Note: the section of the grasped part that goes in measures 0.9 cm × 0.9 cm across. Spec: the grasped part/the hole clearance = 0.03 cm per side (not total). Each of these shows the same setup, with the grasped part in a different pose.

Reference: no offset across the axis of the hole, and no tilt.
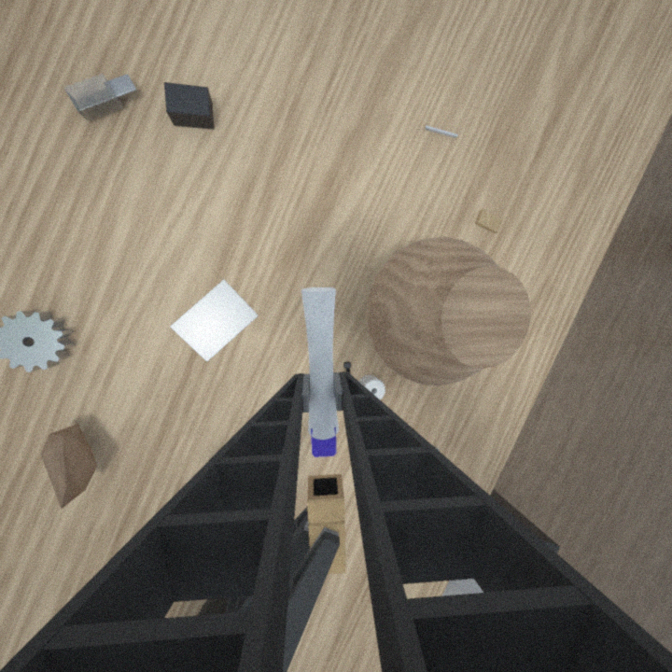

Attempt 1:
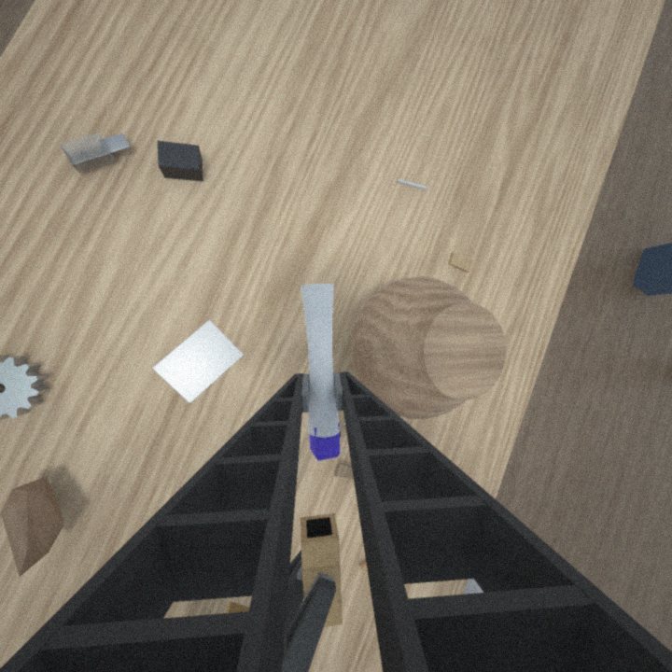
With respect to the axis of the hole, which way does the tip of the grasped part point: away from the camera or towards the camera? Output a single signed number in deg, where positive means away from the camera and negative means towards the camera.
-4

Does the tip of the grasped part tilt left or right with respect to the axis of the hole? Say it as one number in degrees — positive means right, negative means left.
0

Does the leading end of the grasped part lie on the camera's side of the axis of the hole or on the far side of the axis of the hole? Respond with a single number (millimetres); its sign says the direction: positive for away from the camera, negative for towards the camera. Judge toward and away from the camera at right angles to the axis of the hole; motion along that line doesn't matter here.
-2.1
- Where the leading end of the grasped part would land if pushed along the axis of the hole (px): [328, 530]
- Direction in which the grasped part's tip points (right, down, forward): [0.04, 1.00, 0.06]
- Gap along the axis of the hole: 30.2 mm

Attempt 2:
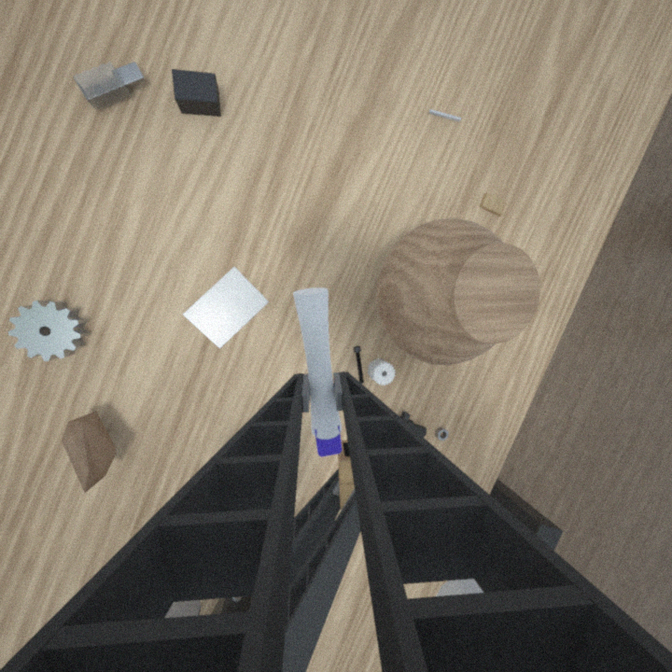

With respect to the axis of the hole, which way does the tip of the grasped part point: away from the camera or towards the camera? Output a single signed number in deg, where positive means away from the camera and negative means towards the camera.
+2

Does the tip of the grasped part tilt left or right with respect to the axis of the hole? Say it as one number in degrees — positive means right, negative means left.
+3

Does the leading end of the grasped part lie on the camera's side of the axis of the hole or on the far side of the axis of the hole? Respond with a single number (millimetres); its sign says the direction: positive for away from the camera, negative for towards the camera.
-7.0
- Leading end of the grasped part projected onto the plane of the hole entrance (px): [329, 460]
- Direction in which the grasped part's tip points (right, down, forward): [0.09, 0.95, 0.29]
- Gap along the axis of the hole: 5.3 mm

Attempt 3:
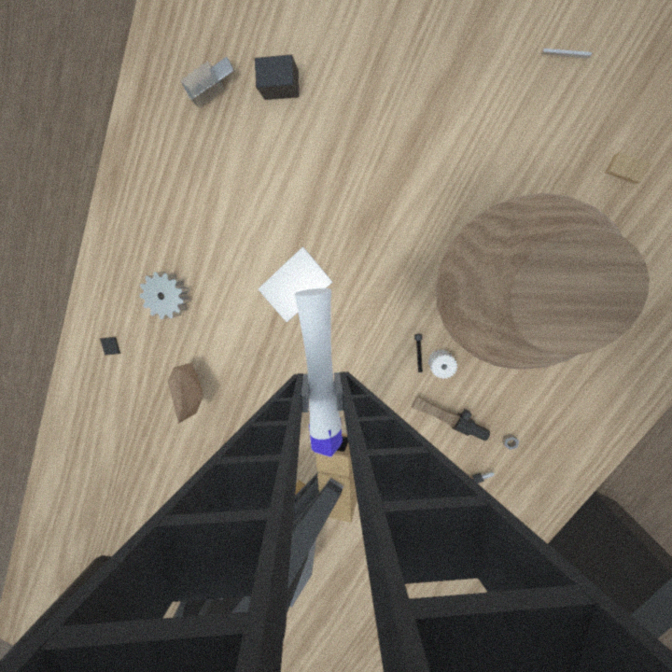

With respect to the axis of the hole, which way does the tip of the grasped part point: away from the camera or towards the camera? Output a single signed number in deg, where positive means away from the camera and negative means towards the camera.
-2

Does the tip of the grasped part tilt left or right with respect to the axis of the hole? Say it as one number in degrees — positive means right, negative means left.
+1

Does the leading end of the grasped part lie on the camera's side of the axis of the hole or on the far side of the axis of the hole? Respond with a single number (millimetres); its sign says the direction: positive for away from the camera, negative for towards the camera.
-10.5
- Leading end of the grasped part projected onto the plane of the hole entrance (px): [328, 461]
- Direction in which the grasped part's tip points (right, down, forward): [0.07, 0.95, 0.31]
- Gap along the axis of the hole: 6.1 mm
